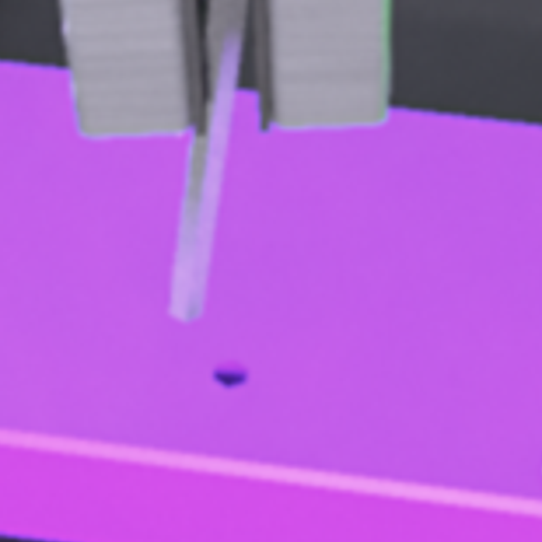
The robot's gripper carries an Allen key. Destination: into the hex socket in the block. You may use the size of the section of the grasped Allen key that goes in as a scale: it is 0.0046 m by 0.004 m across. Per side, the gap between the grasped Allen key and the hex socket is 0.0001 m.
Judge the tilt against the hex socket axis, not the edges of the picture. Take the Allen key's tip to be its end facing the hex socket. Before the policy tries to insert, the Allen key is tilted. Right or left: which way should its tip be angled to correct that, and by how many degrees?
Right, 5 degrees
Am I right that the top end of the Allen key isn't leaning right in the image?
No
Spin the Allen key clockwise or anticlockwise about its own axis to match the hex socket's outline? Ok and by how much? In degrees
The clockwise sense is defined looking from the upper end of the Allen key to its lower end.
Can't tell exactly from this view: probably between 35° clockwise and 5° clockwise. I'd look again from closer, or from another side.
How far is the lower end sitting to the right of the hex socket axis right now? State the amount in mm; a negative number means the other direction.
-5.8
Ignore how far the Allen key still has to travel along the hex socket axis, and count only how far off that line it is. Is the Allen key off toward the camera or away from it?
away
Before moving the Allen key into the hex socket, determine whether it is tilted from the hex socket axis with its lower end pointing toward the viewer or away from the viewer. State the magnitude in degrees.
1° away
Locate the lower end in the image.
(185, 309)
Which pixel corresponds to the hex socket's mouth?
(230, 373)
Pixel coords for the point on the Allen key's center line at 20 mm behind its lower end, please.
(200, 195)
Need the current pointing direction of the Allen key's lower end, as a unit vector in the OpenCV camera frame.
[-0.11, 0.60, 0.79]
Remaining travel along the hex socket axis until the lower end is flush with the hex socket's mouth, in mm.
6.4 mm
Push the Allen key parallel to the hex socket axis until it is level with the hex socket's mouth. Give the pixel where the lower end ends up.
(185, 344)
